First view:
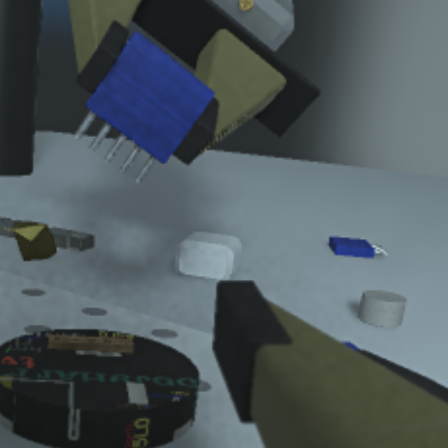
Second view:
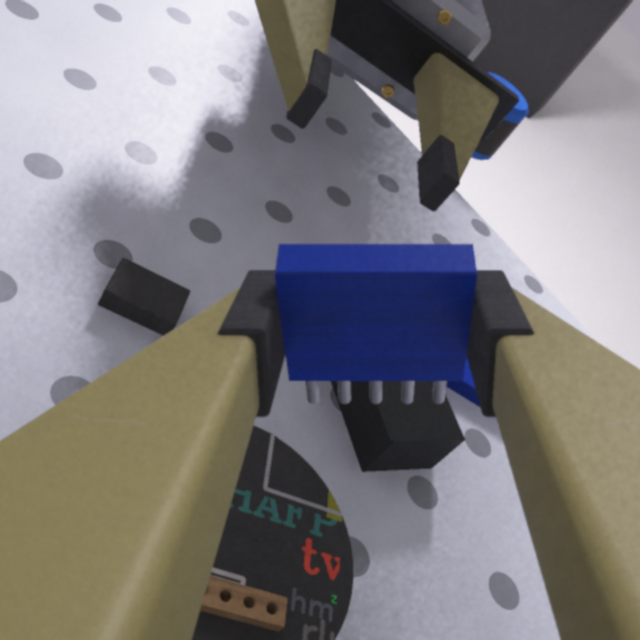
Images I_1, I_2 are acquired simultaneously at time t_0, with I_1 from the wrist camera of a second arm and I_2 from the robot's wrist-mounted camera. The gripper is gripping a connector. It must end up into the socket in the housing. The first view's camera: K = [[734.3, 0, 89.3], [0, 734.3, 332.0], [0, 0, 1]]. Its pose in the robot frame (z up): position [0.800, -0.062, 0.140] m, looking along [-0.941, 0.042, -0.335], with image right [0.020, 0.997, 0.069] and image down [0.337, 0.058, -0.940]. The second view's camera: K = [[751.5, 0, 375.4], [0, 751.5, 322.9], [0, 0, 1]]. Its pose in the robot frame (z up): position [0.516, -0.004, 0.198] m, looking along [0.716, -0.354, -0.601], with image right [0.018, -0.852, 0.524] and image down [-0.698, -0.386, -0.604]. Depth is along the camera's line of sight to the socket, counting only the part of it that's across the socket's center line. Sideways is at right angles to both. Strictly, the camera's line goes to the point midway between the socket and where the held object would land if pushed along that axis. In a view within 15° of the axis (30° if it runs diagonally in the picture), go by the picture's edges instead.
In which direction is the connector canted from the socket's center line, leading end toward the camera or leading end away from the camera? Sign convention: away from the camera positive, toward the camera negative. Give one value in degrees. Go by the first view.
-5
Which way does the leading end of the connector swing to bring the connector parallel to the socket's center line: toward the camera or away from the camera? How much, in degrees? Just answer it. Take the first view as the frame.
5° away
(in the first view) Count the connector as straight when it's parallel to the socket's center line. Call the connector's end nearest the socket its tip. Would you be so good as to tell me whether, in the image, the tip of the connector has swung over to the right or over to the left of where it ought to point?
It has swung 31° over to the left.
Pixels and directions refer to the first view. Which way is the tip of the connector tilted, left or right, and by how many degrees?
Left, 31 degrees
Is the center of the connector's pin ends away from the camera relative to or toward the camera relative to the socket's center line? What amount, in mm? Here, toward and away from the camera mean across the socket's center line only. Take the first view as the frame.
11 mm toward
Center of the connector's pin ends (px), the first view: (106, 160)
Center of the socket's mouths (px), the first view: (91, 340)
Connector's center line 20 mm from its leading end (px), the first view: (150, 97)
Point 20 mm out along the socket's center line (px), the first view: (95, 278)
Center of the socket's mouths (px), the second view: (226, 595)
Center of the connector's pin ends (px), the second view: (375, 399)
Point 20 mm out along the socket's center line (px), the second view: (270, 553)
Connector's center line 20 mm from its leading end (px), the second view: (375, 314)
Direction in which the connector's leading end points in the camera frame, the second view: [0.00, 0.68, 0.73]
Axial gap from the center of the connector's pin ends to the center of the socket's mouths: 57 mm
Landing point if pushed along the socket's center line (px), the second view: (233, 546)
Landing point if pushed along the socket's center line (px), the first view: (92, 352)
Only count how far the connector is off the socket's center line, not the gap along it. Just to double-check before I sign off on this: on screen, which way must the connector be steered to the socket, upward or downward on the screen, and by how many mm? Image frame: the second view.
Downward, 6 mm
